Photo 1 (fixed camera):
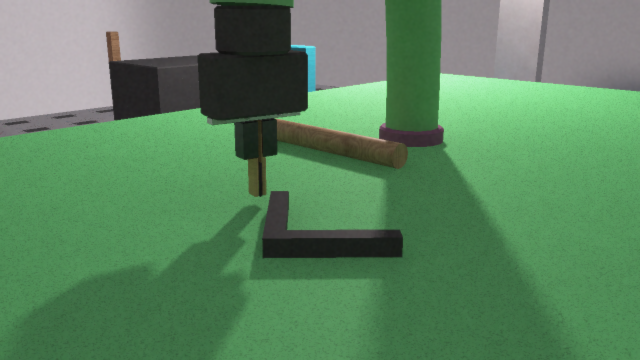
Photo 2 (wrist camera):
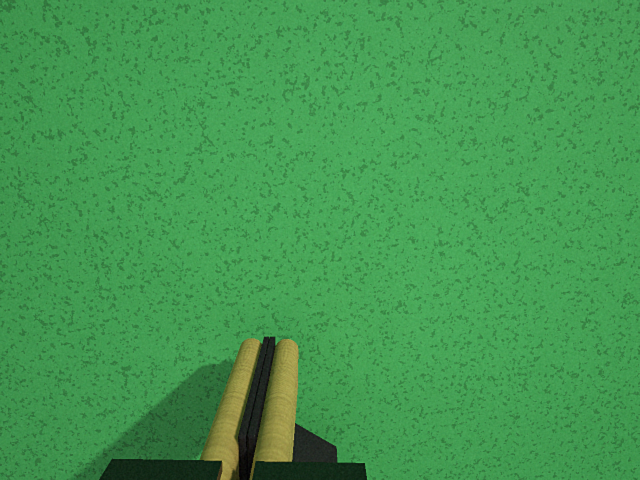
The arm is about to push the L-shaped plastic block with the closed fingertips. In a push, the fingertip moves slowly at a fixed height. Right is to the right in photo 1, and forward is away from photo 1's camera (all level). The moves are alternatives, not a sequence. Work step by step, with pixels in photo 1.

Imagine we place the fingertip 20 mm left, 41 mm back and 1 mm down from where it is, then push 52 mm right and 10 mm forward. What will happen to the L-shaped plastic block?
Center of mass: [304, 230]
Path: [231, 209] to [289, 206]
Looking along the push, its line passes 64 mm left of the center of mass.
Pushing on the left turns it clockwise.
Answer: It slides, and turns clockwise by about 15° (seen from above).

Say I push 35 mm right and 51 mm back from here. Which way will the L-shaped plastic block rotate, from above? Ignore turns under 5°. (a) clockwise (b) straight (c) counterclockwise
Center of mass: [304, 230]
Path: [257, 194] to [291, 212]
Looking along the push, its line passes 14 mm left of the center of mass.
Pushing on the left turns it clockwise.
Answer: a

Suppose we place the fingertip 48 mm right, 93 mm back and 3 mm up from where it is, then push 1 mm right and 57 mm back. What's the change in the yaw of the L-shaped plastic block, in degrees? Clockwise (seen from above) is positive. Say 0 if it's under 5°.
Center of mass: [304, 230]
Path: [305, 227] to [305, 256]
Looking along the push, its line passes 1 mm left of the center of mass.
That leaves almost no lever to turn it.
Answer: 0

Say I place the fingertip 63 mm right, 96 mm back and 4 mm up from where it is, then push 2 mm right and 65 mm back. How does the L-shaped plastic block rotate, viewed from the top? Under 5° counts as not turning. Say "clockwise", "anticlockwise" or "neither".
Center of mass: [304, 230]
Path: [323, 227] to [326, 261]
Looking along the push, its line passes 16 mm left of the center of mass.
Pushing on the left turns it clockwise.
Answer: clockwise

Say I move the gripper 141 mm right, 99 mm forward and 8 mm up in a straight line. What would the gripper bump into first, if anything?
Path of the gripper's tip: [257, 194] to [392, 161]
Height above the table: 8 mm to 15 mm
Nothing is in the way.
Answer: Nothing

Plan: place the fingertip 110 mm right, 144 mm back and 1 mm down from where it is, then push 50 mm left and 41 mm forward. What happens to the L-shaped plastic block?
Center of mass: [304, 230]
Path: [388, 257] to [319, 236]
The line of the push goes through the center of mass.
The fingertip meets that side 49° from head-on, so it slides along it, and the force ends up right of the center of mass.
That turns it counterclockwise.
Answer: It slides, and turns counterclockwise by about 15° (seen from above).

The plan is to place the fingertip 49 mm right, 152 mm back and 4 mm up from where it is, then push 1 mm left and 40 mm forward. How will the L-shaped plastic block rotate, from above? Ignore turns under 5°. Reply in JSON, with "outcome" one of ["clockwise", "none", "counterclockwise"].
Center of mass: [304, 230]
Path: [305, 256] to [305, 235]
Looking along the push, its line passes 1 mm right of the center of mass.
That leaves almost no lever to turn it.
Answer: {"outcome": "none"}

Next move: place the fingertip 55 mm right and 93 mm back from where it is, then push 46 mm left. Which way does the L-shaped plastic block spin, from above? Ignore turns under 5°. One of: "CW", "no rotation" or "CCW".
Center of mass: [304, 230]
Path: [314, 230] to [257, 230]
The line of the push goes through the center of mass.
That leaves almost no lever to turn it.
Answer: no rotation
